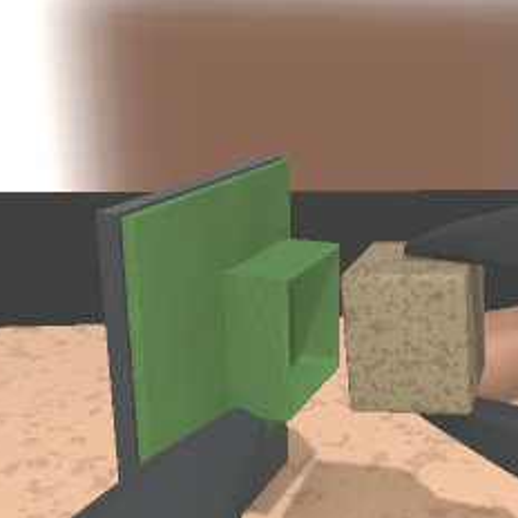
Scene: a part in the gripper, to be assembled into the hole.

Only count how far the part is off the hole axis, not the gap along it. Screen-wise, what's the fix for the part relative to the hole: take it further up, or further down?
Take it further down on the screen.
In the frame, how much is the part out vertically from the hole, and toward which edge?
3.7 mm, toward the top edge
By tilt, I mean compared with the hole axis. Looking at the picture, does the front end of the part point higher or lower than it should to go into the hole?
lower
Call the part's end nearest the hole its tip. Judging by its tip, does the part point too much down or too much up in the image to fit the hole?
down
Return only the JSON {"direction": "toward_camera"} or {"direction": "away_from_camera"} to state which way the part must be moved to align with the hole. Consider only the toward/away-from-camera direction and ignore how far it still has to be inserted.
{"direction": "away_from_camera"}
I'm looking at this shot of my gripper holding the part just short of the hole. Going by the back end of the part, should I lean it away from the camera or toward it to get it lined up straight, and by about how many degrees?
Toward the camera, 2.6°
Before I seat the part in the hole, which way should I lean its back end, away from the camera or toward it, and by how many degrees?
Toward the camera, by 2.6 degrees.
